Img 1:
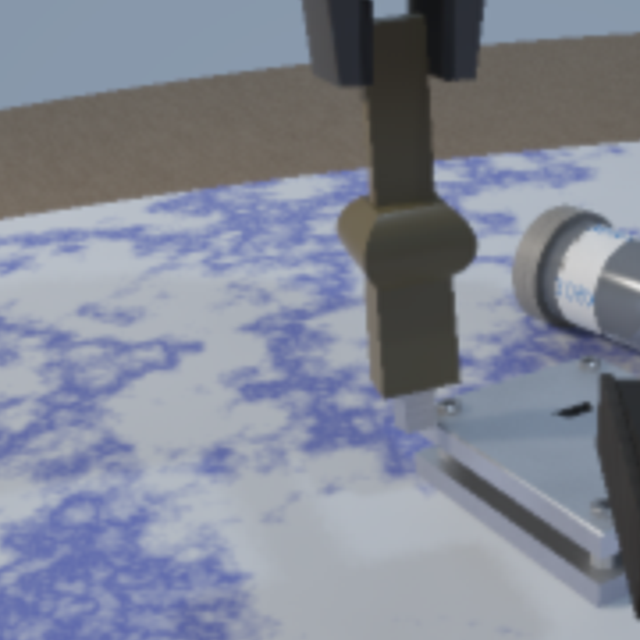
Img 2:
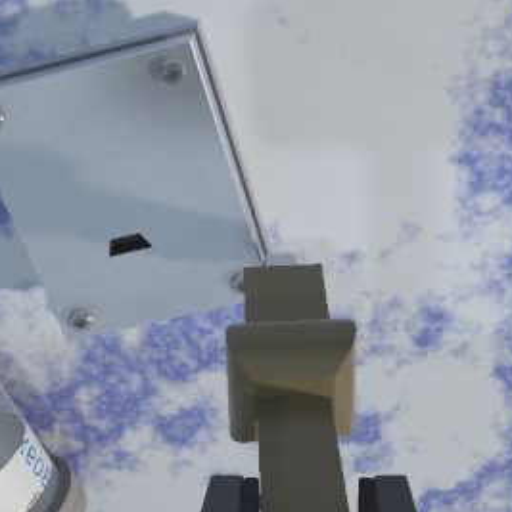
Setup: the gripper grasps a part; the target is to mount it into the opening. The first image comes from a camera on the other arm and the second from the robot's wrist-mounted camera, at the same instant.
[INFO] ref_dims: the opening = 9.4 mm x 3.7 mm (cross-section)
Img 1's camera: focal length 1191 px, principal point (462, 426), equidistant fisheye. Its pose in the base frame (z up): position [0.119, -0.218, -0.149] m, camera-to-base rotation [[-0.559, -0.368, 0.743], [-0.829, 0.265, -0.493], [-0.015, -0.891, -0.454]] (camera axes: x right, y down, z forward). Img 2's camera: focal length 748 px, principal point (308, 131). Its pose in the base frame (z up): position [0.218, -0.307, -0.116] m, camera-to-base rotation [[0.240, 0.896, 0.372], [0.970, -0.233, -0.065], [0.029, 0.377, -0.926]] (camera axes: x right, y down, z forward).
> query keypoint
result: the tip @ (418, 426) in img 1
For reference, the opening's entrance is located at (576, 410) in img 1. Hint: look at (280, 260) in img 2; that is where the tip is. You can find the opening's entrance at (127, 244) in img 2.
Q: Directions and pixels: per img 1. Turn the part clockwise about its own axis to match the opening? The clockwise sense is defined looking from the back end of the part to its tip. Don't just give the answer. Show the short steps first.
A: Across its tip, its midline runs from (398, 431) to (439, 422)
Matched to the opening, that would run from (400, 433) to (437, 419)
So it's rolled about 14° clockwise
Answer: no

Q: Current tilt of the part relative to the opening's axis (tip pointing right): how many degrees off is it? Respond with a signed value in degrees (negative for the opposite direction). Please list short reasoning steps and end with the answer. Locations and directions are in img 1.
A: Tip at (418, 426)
50 mm back along its center line: (402, 194)
If it were straight, that would be at (410, 188)
The difference has a component of 7.2 px left
At about 5.38 px/mm, that's 7.2 / 5.38 = 1.3 mm
Its back end leans asin(1.3 / 50) = 1° that way, so its tip points right
Answer: +1

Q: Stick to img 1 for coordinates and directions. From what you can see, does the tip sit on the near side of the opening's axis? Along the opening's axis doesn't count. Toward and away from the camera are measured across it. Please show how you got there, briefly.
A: Img 1: tip at (418, 426), opening at (576, 410)
Img 2: tip at (280, 260), opening at (127, 244)
Let g be the gap along the axis, d the offset away from img 1's camera, and s the offset to the right in img 1
s ≈ -32.4 mm
In img 1 it looks -4.2 mm out along the axis: 0.9 g + 0.44 d + 0.03 s = -4.2
In img 2 it looks -7.1 mm out along the axis: 0.54 g + 0.84 d + 0.02 s = -7.1
Solving: g = 0.2 mm, d = -7.8 mm
Answer: yes

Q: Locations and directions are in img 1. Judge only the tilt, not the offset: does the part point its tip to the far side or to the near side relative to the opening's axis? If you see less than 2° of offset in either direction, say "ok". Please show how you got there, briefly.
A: If it were straight, the part would be seen about 63° from end-on
It's seen about 59° from end-on
Its back end leans 63 - 59 = 4° to the near side, so its tip points to the far side
Answer: far side

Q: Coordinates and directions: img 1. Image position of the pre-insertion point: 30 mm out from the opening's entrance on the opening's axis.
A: (579, 275)

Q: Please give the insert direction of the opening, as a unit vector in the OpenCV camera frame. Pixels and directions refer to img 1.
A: [0.02, 0.89, 0.45]

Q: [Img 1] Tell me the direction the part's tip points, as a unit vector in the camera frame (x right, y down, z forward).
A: [0.04, 0.85, 0.52]

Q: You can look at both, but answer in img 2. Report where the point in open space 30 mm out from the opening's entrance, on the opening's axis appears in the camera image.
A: (95, 329)

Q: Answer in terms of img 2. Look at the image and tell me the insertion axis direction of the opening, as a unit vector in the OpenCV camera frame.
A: [-0.03, -0.38, 0.93]

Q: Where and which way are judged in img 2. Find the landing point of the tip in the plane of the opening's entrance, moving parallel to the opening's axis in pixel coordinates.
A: (280, 259)

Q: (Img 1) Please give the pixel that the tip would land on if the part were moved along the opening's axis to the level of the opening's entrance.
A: (418, 428)
